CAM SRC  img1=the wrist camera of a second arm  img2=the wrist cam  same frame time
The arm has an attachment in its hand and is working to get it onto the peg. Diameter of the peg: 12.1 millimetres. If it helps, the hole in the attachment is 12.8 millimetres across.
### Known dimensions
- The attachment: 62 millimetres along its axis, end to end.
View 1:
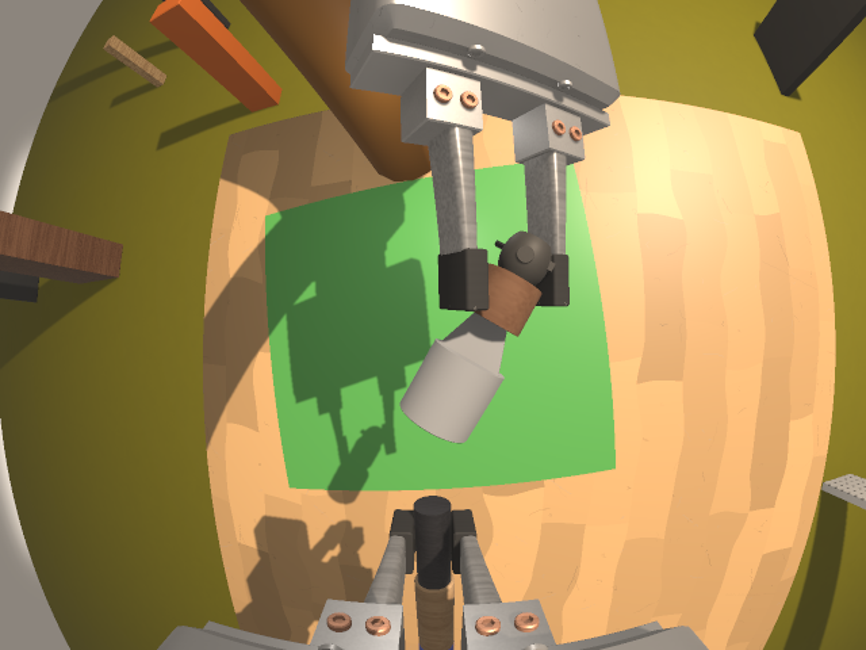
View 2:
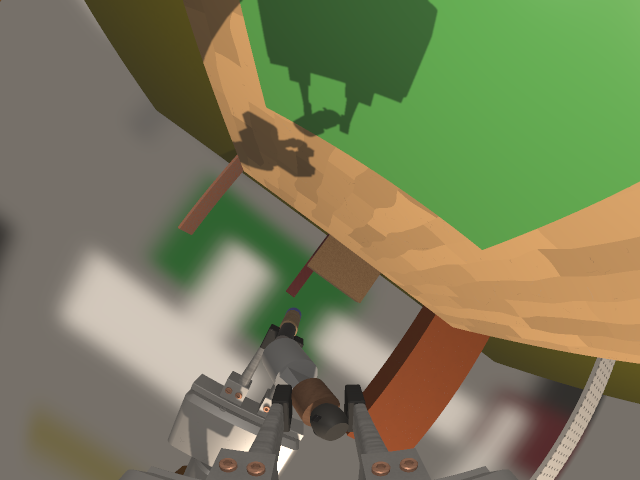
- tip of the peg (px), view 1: (432, 505)
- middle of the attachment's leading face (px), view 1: (433, 421)
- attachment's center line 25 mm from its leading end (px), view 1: (474, 350)
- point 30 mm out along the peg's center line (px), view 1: (429, 418)
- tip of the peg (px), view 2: (282, 343)
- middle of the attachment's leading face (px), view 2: (281, 355)
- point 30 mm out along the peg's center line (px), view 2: (276, 361)
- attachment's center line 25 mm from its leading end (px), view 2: (299, 381)
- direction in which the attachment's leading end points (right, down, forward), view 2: [-0.46, -0.19, 0.87]
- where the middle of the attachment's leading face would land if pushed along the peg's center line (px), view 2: (286, 339)
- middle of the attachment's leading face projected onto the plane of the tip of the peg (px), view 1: (435, 499)

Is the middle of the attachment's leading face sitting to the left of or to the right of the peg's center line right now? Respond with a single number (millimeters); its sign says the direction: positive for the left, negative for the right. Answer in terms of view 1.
-1.0

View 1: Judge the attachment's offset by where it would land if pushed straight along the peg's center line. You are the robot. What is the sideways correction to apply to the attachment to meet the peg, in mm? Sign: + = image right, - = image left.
-1.0 mm

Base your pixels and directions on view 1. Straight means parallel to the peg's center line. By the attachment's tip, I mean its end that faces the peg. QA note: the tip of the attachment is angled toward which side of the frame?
Left

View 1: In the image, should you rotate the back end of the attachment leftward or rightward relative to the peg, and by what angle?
Leftward, 30°

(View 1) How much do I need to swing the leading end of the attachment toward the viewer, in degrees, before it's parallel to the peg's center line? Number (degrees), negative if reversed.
0

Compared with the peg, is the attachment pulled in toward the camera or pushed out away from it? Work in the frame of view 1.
Pushed out

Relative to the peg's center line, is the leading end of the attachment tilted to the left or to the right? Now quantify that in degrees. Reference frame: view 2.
left, 30 deg
